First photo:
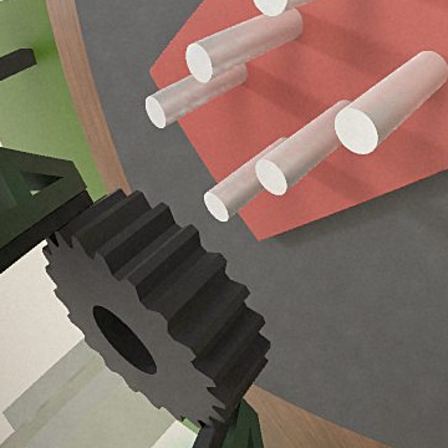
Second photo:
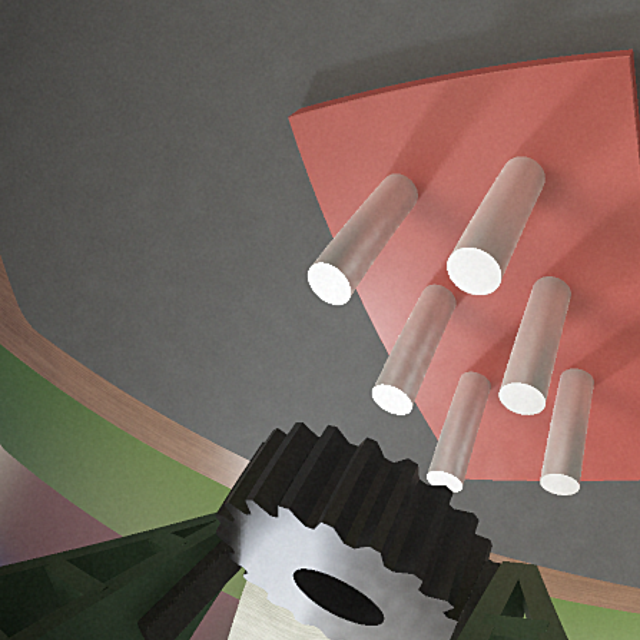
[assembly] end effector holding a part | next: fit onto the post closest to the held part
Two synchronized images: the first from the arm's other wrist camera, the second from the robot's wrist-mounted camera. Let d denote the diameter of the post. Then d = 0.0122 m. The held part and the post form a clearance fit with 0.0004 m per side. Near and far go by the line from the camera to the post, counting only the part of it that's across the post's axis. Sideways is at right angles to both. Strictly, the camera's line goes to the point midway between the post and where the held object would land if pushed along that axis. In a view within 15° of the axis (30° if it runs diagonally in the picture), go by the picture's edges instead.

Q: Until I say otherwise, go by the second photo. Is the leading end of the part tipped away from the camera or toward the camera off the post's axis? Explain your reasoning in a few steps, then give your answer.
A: Leading end at (369, 522)
10 mm back along its center line: (345, 580)
If it were straight, that would be at (350, 586)
The difference has a component of 2.4 px toward the camera
At about 1.96 px/mm, that's 2.4 / 1.96 = 1.2 mm
Its rear end leans asin(1.2 / 10) = 7° that way, so its leading end points away from the camera
So: Away
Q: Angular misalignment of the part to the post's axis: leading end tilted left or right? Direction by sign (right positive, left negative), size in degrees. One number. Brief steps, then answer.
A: Leading end at (369, 522)
10 mm back along its center line: (345, 580)
If it were straight, that would be at (350, 586)
The difference has a component of 6.8 px left
At about 7.54 px/mm, that's 6.8 / 7.54 = 0.9 mm
Its rear end leans asin(0.9 / 10) = 5° that way, so its leading end points right
So: +5
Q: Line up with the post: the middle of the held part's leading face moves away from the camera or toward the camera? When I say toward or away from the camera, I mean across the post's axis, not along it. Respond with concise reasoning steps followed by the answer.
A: The second photo: leading end at (369, 522), post at (474, 271)
The first photo: leading end at (174, 291), post at (355, 131)
Let g be the gap along the axis, d the offset away from the second photo's camera, and s the offset to the right in the second photo
s ≈ -0.4 mm
In the second photo it looks 38.2 mm out along the axis: 0.66 g + 0.75 d = 38.2
In the first photo it looks 0.2 mm across the axis (down is positive): -0.73 d + 0.68 s = 0.2
Solving: g = 58.6 mm, d = -0.6 mm
So: Away
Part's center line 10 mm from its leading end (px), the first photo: (135, 329)
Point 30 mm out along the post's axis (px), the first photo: (276, 199)
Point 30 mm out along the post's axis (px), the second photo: (426, 377)
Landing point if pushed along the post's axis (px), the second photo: (473, 269)
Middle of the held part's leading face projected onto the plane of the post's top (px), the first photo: (357, 130)
